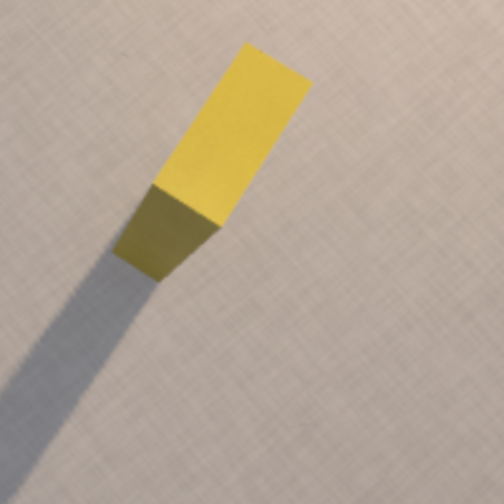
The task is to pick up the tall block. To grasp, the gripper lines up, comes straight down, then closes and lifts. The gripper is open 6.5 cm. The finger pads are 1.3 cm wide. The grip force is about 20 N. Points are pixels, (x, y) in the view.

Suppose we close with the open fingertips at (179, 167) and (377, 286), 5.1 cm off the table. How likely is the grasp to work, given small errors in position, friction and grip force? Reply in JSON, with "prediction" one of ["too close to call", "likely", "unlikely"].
{"prediction": "unlikely"}
